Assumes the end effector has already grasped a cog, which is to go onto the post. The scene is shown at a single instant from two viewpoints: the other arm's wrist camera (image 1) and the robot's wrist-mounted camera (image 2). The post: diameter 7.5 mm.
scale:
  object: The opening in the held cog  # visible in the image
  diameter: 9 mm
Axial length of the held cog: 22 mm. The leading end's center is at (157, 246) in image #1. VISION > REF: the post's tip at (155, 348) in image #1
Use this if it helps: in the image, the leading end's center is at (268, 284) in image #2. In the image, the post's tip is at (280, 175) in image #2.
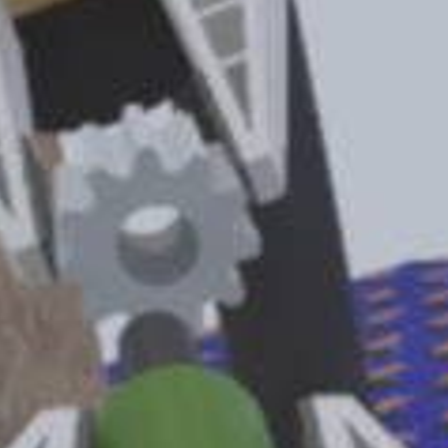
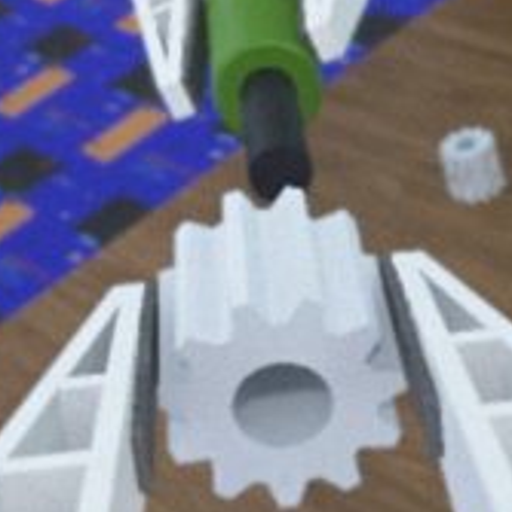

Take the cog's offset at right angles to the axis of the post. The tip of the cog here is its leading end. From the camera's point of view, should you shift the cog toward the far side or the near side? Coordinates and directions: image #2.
The far side

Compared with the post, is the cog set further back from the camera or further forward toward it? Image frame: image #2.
Further forward

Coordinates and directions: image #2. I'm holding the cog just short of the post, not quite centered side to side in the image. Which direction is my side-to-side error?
Leftward.

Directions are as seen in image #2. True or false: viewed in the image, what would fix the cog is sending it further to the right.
True

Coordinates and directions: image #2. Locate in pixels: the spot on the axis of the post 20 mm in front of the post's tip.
(292, 255)

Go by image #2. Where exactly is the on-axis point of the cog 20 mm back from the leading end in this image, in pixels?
(281, 393)

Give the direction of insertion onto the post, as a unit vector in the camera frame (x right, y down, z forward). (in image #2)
[-0.04, -0.42, 0.90]

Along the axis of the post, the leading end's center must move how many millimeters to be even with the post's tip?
27.8 mm

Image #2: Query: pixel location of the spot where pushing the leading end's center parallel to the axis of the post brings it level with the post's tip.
(254, 168)

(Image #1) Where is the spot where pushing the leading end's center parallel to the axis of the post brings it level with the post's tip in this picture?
(179, 325)
